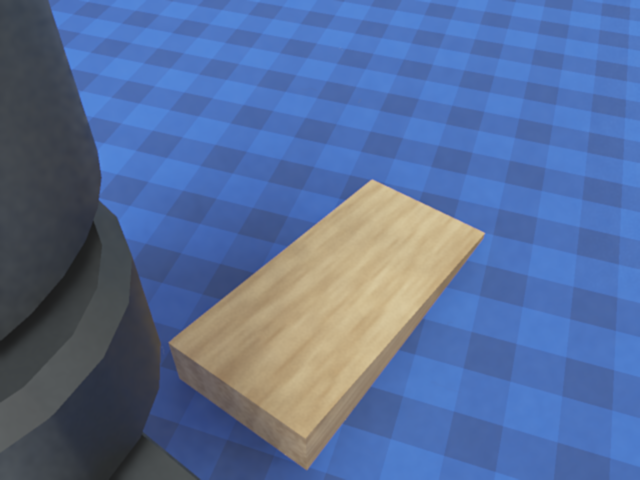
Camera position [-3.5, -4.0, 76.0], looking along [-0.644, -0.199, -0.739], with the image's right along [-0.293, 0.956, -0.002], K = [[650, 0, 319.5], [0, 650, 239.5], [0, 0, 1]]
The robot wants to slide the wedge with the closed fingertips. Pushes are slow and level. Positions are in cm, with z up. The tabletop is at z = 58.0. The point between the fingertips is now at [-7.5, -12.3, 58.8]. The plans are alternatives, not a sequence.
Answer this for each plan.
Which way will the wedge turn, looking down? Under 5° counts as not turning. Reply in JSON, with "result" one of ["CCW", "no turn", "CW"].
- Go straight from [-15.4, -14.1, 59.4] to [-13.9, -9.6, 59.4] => {"result": "CCW"}
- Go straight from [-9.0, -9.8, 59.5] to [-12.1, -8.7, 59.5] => {"result": "no turn"}
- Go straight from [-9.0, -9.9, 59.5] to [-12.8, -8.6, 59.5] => {"result": "no turn"}
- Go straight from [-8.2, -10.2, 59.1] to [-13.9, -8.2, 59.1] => {"result": "no turn"}
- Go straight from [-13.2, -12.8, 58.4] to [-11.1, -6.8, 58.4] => {"result": "CCW"}
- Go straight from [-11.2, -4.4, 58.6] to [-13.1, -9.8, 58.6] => {"result": "CW"}
